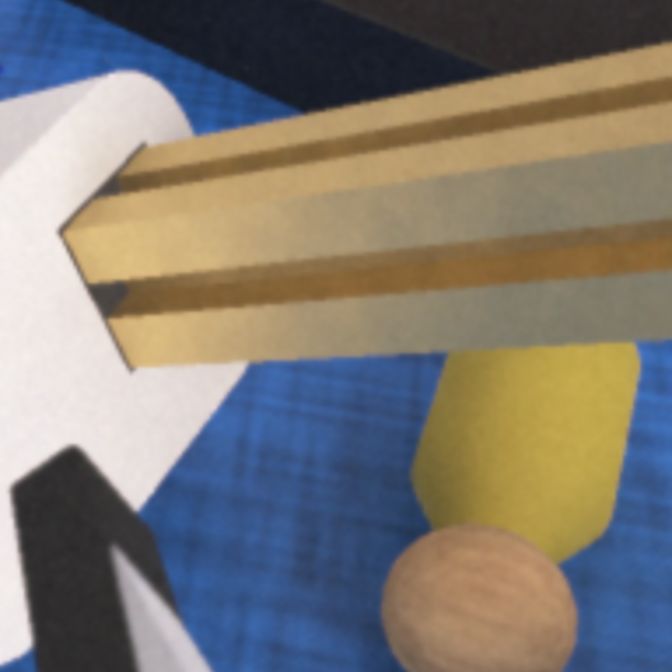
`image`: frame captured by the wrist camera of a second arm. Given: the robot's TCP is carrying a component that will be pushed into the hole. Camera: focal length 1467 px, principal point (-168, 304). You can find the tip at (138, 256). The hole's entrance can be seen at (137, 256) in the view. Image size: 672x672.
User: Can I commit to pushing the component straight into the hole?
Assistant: Yes. It's lined up and straight, so push it straight in.
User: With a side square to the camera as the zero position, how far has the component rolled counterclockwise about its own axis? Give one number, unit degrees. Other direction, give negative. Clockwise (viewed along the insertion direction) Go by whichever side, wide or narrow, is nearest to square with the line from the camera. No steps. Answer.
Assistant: 28.8
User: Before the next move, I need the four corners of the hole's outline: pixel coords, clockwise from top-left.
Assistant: (144, 140), (210, 279), (130, 375), (56, 230)
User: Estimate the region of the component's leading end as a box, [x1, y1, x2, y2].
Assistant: [62, 146, 207, 368]
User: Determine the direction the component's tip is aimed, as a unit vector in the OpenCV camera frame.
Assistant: [-0.63, 0.07, 0.77]
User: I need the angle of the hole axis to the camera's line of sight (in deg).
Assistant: 51.5
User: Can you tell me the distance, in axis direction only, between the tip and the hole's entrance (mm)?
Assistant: 0.1
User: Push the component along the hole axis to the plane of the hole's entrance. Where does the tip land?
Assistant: (137, 256)
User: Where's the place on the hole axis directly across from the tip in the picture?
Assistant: (138, 256)
